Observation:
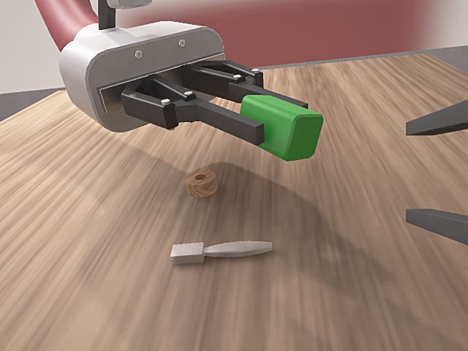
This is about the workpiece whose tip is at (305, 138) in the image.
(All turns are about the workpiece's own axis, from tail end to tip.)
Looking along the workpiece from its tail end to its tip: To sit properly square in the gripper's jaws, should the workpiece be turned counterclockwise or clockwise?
Clockwise
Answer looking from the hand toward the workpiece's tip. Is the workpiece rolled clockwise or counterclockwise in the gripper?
Counterclockwise
